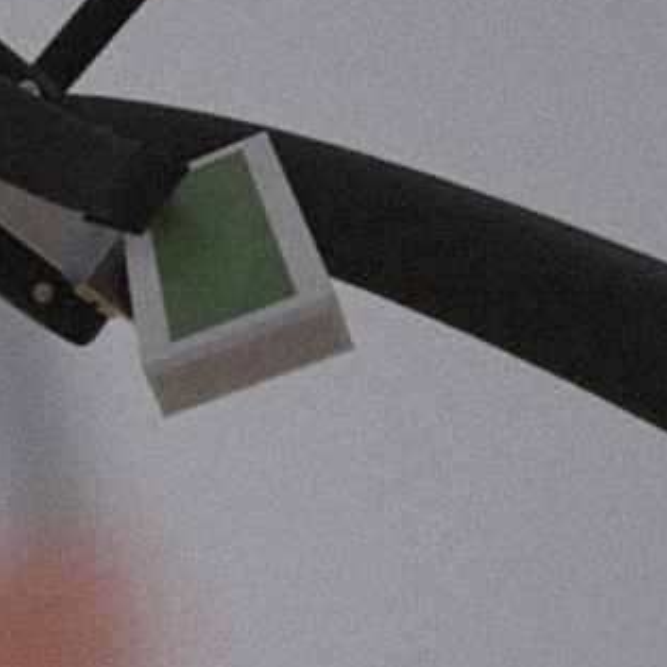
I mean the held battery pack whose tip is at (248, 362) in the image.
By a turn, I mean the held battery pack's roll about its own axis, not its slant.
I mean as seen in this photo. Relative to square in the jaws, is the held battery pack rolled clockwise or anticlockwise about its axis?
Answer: Clockwise
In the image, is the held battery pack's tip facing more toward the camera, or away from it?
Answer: Toward
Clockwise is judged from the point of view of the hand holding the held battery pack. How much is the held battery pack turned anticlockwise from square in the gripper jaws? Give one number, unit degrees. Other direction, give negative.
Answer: 27
